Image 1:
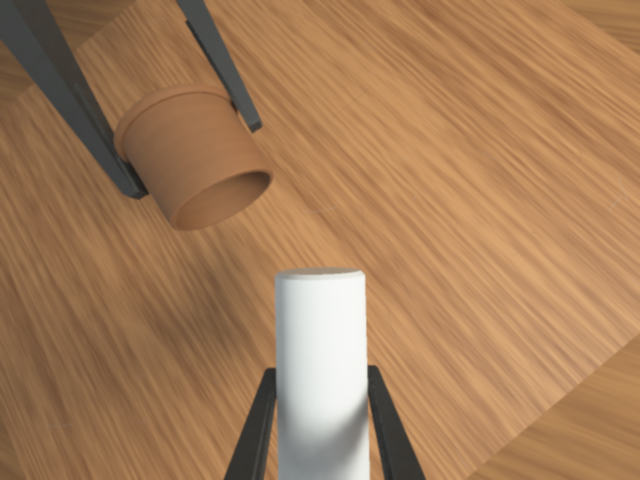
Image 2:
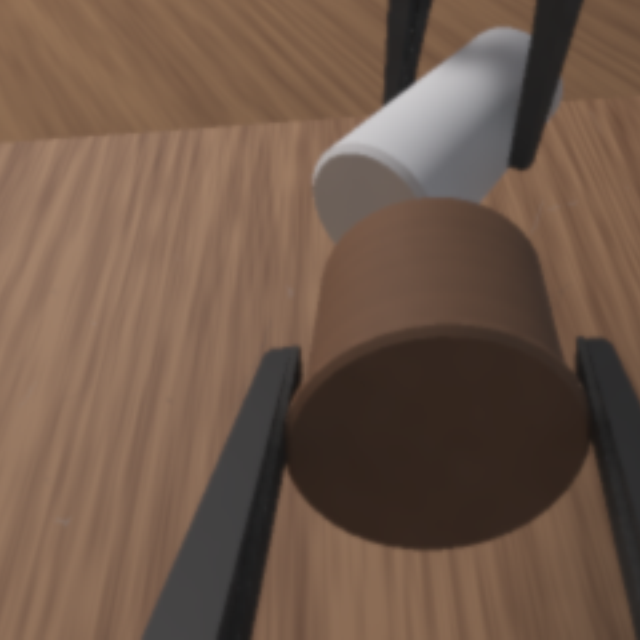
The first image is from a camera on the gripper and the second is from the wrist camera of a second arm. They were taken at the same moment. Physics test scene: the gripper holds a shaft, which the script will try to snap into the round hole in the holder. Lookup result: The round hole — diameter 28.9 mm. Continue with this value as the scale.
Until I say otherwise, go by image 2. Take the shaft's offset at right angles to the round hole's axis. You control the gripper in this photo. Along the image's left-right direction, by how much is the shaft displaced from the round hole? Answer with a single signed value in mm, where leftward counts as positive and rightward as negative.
+10.7 mm
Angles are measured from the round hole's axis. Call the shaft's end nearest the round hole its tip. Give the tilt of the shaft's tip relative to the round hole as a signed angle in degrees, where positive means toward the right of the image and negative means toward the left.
-32°
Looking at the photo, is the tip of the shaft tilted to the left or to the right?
To the left.
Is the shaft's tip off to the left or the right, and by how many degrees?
The left, 32°
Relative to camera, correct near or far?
Near
